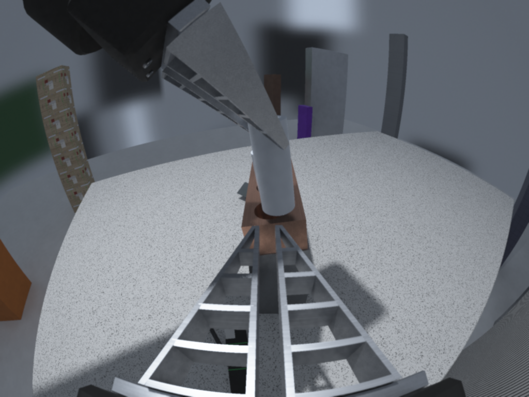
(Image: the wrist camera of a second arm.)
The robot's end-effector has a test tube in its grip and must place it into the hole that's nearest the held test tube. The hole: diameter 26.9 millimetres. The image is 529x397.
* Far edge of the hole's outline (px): (269, 200)
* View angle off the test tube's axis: 56°
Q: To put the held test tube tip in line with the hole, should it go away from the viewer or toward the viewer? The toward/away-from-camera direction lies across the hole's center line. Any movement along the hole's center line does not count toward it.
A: Away
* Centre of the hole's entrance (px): (270, 209)
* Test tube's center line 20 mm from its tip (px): (275, 183)
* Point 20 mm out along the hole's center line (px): (266, 187)
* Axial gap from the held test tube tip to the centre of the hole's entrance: 7 mm
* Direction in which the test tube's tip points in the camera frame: [0.14, 0.85, 0.51]
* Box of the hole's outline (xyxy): [254, 199, 287, 219]
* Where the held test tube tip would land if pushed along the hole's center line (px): (279, 214)
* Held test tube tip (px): (278, 207)
